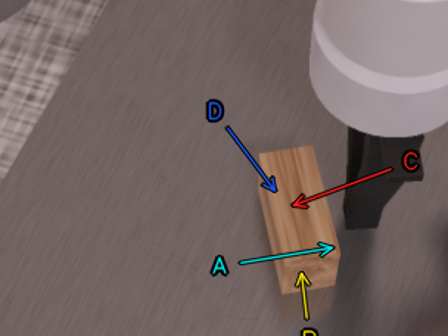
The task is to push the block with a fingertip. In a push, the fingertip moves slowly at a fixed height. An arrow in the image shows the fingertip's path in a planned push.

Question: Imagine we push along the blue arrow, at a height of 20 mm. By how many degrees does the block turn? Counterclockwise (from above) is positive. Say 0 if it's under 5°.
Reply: 0
